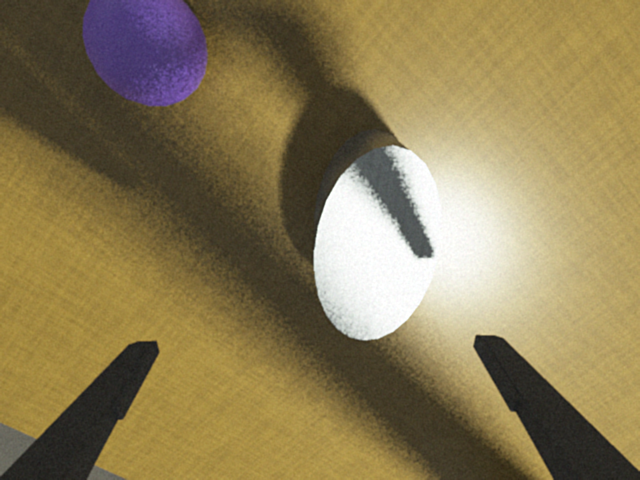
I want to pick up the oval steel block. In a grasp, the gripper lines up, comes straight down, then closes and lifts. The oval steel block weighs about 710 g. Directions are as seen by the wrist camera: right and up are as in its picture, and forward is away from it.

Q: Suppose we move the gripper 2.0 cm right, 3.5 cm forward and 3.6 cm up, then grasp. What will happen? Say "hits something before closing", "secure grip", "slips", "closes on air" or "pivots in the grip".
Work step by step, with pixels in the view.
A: Open fingertips: (248, 228) and (487, 225)
Their height above the table: 1.7 cm
Way in: clear.
The fingers overlap it by 1.7 cm from their tips.
Width at the pads: 4.3 cm
Once gripped, the pads press on it head-on.
Weight: about 710 g
Center of mass: (369, 234), 0.3 cm horizontally from the middle of where it's gripped
The pads can hold that.
Answer: secure grip
